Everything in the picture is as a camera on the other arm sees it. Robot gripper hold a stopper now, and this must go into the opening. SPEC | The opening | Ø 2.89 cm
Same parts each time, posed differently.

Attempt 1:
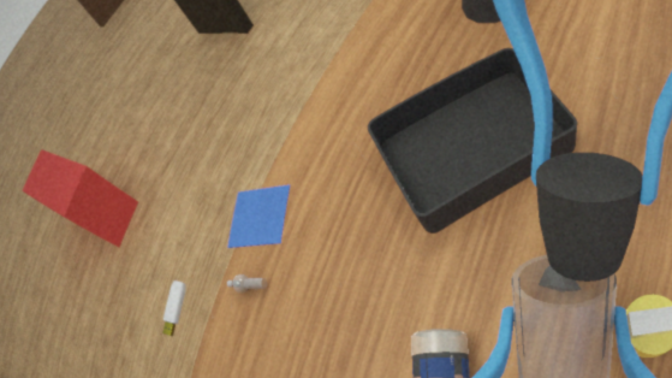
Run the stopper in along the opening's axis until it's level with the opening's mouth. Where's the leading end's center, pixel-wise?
(584, 274)

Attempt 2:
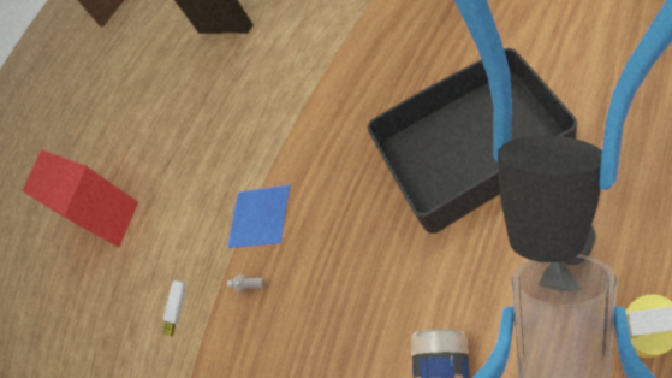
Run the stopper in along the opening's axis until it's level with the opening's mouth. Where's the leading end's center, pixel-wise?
(547, 274)

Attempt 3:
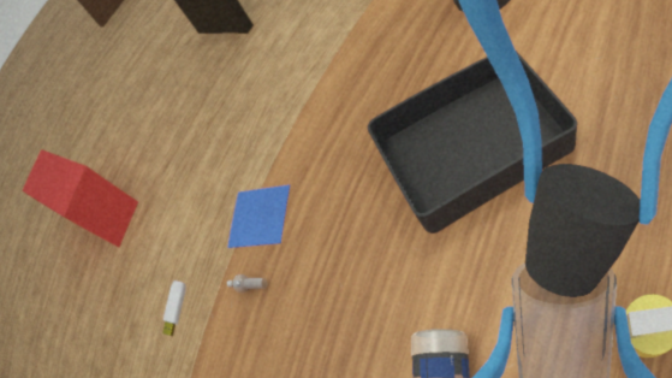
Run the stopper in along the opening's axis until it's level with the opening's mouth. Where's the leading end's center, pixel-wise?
(561, 281)

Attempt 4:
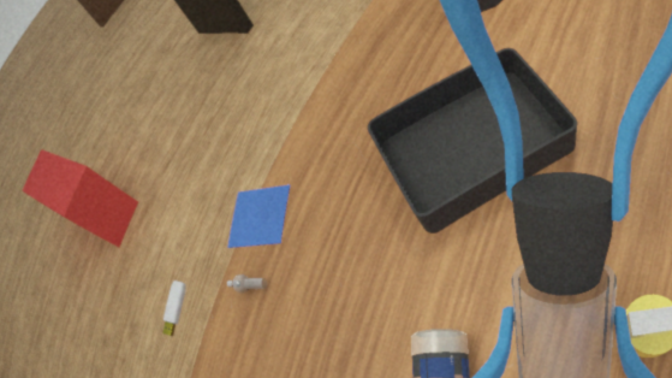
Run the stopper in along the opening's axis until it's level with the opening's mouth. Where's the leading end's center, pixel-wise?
(564, 278)

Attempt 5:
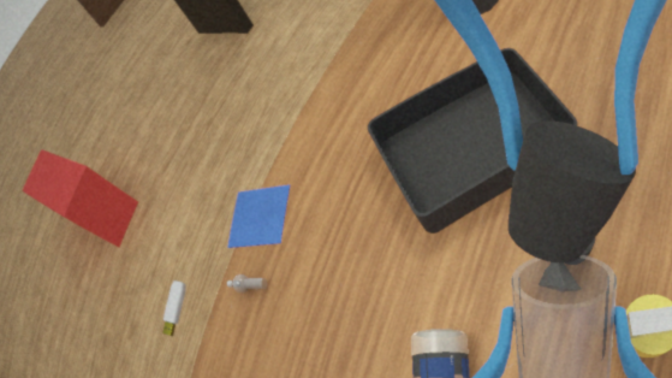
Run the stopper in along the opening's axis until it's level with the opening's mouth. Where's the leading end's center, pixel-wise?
(547, 286)
